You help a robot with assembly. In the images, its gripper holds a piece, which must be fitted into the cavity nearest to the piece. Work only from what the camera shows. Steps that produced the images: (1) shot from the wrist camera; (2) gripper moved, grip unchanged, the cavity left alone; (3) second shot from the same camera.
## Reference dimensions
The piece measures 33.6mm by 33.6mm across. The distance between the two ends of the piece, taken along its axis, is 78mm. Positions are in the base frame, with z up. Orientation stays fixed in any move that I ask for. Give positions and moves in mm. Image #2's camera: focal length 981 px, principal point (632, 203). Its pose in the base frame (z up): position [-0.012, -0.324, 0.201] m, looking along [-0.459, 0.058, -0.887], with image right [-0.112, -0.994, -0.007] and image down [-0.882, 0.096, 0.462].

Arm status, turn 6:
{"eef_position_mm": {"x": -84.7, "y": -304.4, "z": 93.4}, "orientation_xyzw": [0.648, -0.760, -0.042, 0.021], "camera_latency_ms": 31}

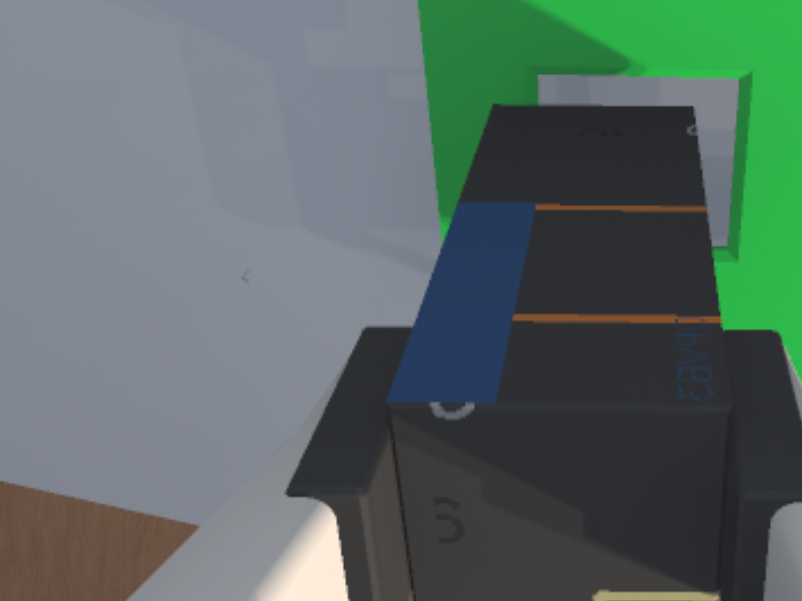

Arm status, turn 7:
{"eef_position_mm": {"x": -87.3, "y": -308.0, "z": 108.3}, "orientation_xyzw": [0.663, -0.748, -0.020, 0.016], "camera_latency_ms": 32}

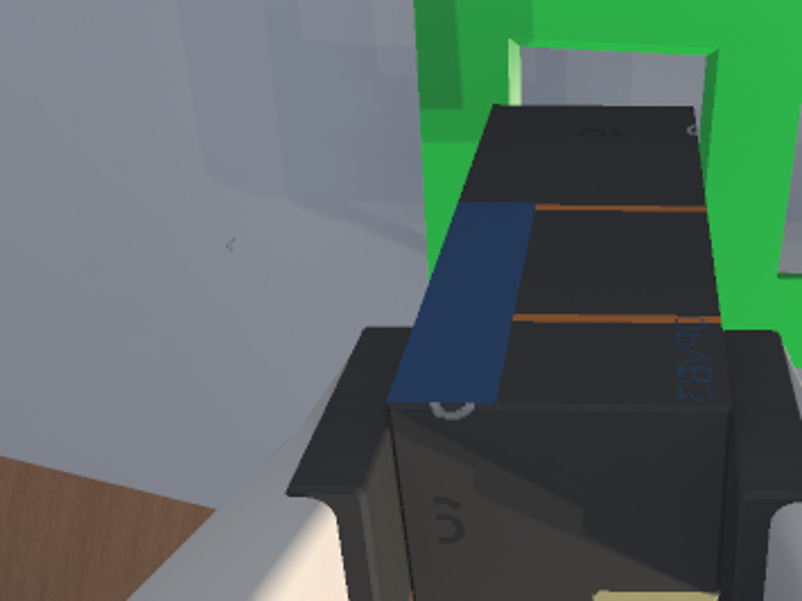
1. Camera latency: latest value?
32 ms

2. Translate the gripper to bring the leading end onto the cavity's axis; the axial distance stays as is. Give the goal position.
{"x": -86.4, "y": -310.2, "z": 108.3}
